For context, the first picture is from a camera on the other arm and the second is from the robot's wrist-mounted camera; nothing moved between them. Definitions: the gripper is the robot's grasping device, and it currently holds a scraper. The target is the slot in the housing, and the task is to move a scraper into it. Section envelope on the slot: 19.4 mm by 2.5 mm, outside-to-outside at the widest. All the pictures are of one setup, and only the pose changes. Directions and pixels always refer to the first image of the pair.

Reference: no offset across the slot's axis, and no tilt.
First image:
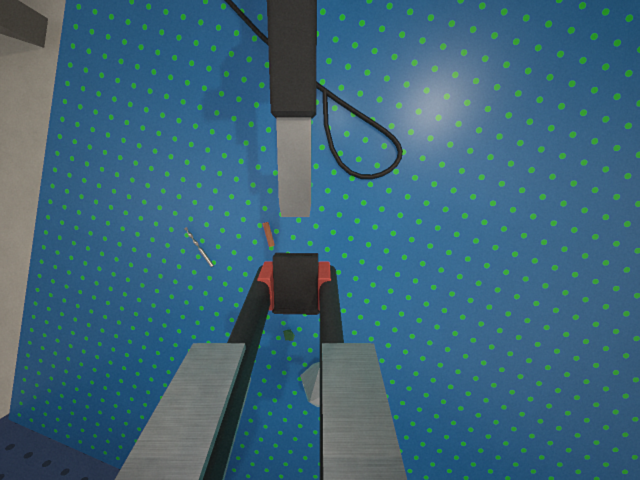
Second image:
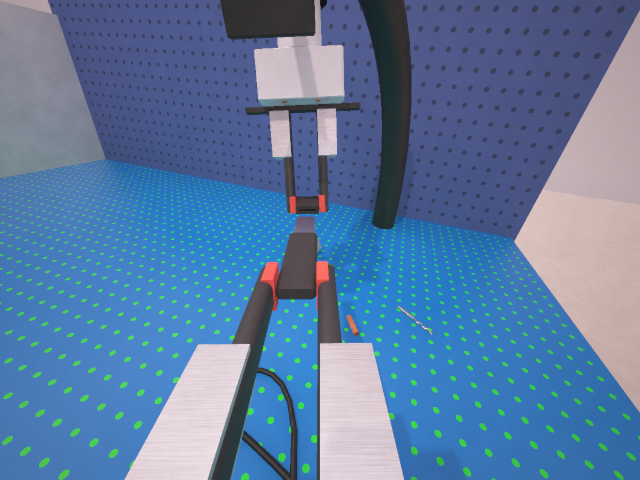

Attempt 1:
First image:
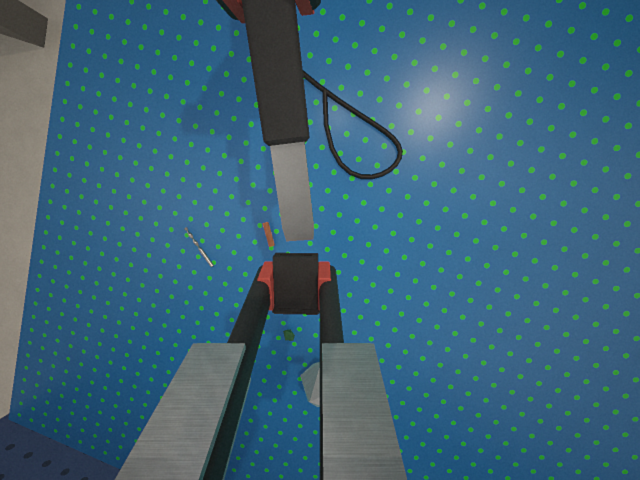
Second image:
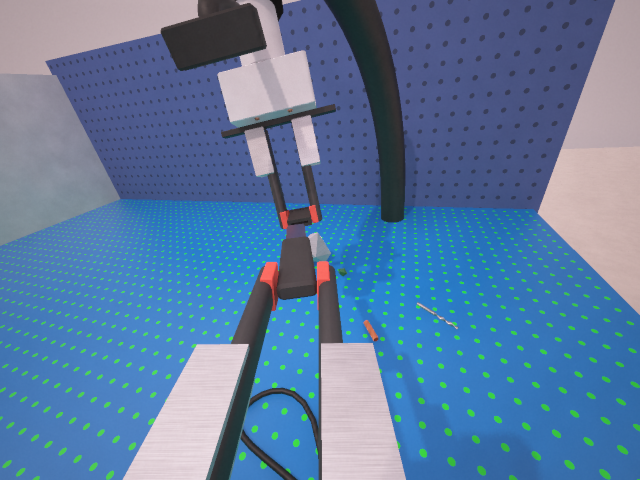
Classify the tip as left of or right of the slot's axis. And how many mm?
Right, 2 mm
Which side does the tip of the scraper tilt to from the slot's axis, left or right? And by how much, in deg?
Right, 6°
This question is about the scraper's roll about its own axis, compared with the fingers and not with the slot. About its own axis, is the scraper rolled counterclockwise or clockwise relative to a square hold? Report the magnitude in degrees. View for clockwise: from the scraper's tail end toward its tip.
Counterclockwise, 5°
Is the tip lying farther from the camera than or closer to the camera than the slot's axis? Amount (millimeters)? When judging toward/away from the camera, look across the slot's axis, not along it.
Closer, 2 mm
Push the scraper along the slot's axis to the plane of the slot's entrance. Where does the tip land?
(300, 256)

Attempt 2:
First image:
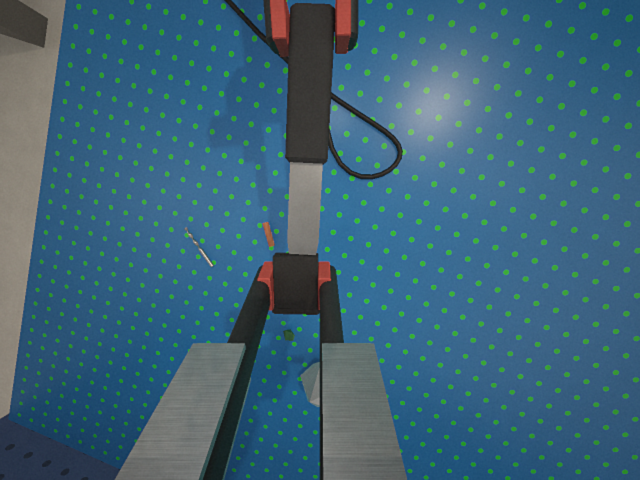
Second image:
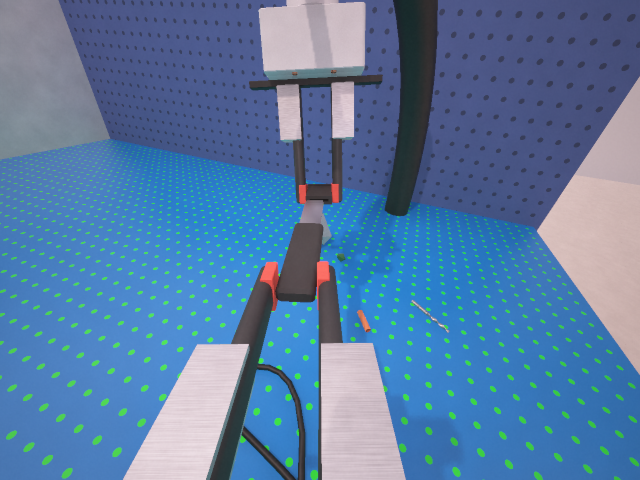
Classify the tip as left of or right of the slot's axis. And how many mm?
Right, 4 mm
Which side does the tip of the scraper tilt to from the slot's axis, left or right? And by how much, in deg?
Left, 3°
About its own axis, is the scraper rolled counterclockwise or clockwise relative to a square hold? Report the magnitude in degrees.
0°
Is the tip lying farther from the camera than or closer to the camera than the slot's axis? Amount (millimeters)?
Closer, 1 mm
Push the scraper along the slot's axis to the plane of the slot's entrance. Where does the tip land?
(302, 255)

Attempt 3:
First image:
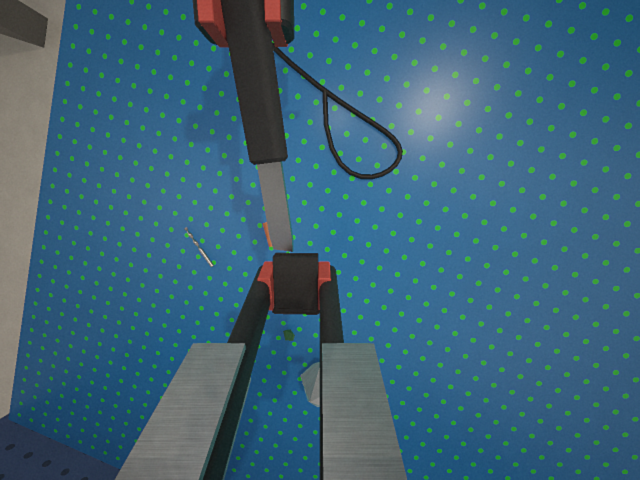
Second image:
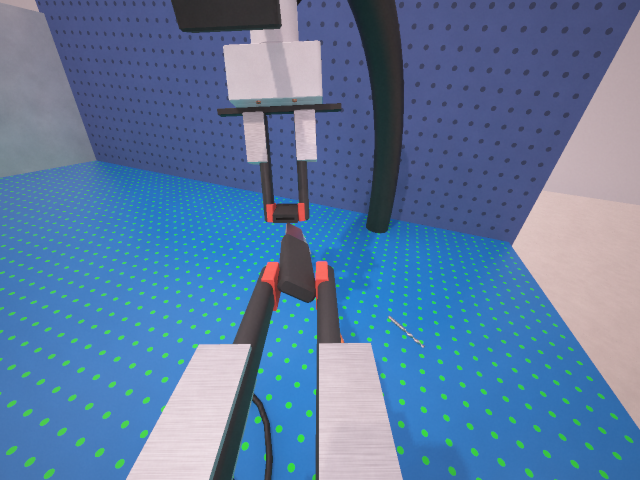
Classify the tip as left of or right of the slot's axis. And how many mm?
Left, 8 mm
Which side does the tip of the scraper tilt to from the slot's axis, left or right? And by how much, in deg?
Right, 7°
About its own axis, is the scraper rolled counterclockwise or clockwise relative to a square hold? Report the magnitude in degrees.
Clockwise, 31°
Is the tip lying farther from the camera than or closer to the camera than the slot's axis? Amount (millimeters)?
Farther, 9 mm
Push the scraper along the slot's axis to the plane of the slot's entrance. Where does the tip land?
(283, 251)
